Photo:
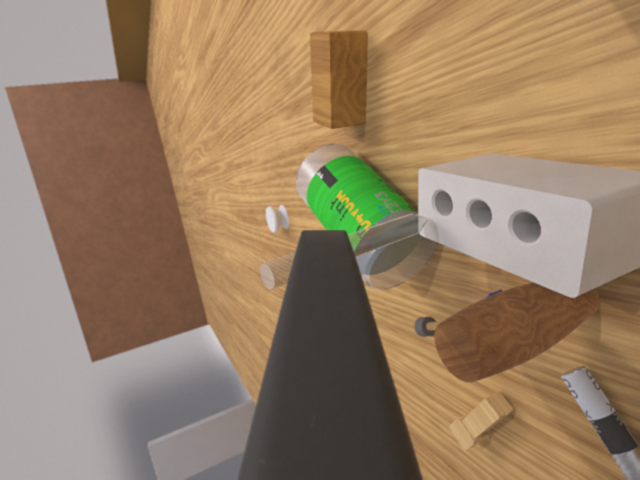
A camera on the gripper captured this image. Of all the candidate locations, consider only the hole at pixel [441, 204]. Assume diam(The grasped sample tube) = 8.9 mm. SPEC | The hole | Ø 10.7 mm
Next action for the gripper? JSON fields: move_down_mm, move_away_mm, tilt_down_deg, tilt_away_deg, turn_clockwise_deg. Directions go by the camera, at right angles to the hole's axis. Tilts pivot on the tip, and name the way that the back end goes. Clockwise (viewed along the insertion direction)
{"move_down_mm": -4.5, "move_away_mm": -10.2, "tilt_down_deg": -2, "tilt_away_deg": 11, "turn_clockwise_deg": 0}
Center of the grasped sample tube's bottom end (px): x=425, y=219
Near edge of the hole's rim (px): x=450, y=201
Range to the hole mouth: 17.0 cm
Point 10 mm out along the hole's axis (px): x=422, y=209
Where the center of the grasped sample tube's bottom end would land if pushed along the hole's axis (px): x=429, y=218
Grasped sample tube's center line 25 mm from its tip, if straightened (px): x=377, y=233
